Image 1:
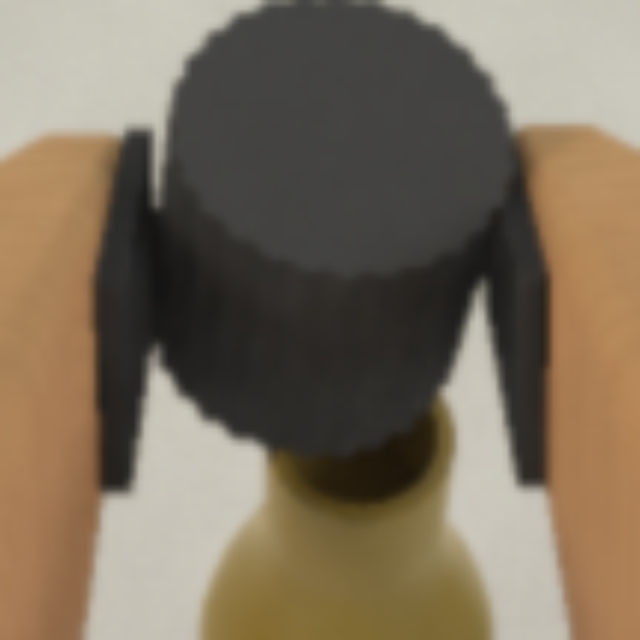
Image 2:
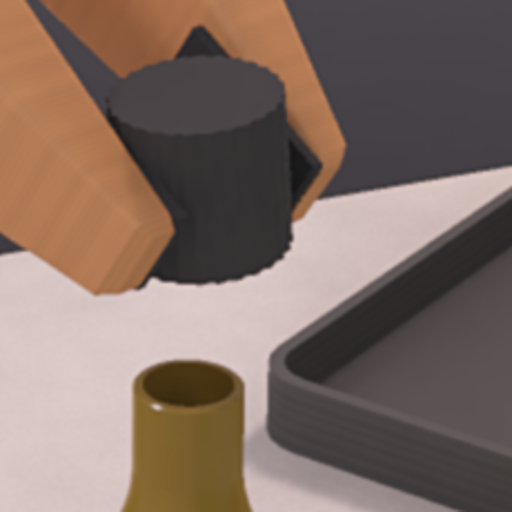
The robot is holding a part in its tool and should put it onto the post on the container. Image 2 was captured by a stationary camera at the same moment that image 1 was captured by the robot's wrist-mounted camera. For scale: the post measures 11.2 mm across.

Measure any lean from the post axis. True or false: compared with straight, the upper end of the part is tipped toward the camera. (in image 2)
True
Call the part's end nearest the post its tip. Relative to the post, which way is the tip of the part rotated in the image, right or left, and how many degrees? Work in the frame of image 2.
Right, 4.3 degrees
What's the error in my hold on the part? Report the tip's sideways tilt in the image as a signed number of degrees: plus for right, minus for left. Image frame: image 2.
4.3°
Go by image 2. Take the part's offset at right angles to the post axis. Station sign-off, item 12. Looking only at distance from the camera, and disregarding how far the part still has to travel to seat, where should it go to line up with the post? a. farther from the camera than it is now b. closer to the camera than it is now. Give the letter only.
b
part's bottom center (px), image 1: [304, 311]
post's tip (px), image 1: [360, 432]
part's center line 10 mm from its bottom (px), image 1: [327, 201]
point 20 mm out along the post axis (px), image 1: [373, 227]
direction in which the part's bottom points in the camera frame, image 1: [-0.12, 0.73, 0.67]
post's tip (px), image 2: [188, 384]
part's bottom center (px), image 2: [205, 242]
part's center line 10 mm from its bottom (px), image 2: [199, 151]
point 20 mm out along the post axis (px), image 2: [190, 200]
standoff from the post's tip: 14.0 mm
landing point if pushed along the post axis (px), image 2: [203, 368]
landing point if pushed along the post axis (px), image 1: [299, 450]
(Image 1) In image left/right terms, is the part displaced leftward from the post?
Yes
